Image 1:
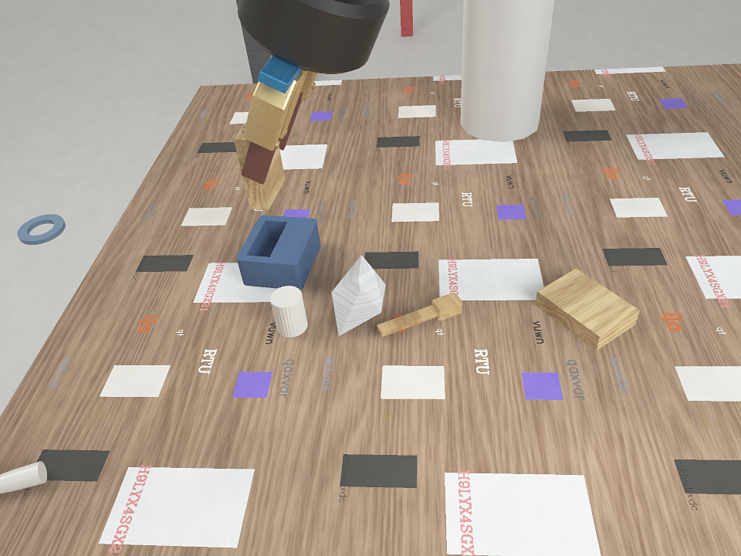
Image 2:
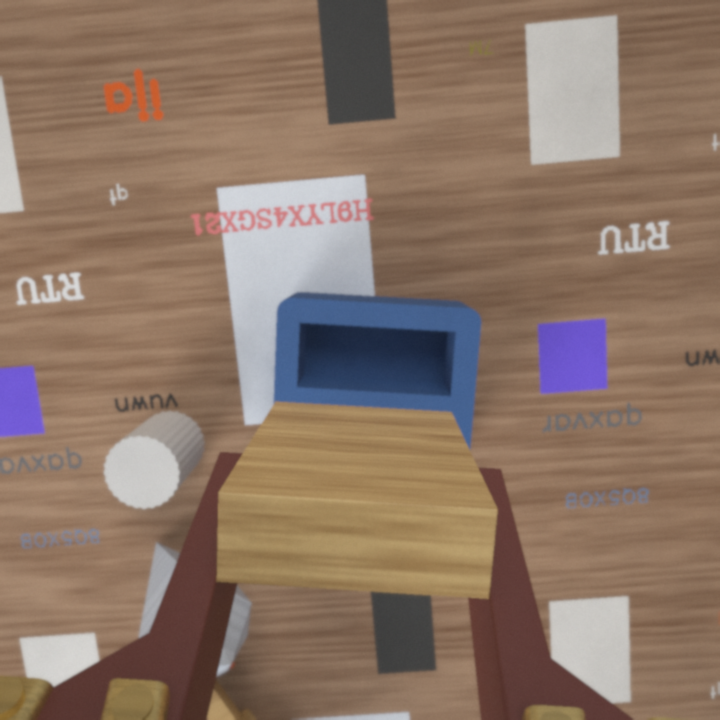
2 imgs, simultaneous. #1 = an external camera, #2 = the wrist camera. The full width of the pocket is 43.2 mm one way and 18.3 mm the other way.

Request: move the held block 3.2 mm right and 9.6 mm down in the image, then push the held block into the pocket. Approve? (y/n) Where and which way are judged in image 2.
No. That move goes the wrong way. Shift the held block 3.2 mm right and 9.6 mm up in the image. Then guide it straight in.
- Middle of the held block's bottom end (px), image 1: (268,194)
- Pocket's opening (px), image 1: (267,238)
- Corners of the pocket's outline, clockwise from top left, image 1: (265,220), (287,221), (269,257), (246,255)
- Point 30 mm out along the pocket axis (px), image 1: (260,205)
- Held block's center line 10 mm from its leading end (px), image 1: (265,182)
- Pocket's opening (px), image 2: (375,359)
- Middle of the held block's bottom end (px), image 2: (361,435)
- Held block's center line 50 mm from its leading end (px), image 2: (355,534)
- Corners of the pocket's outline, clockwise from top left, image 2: (299,322), (455,331), (450,396), (296,387)
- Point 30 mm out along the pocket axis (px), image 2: (376,381)
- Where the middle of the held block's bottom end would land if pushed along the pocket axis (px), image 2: (364,393)
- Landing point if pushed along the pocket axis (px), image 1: (278,241)
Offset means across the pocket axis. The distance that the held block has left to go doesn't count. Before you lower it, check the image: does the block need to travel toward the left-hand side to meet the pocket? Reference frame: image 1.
Yes
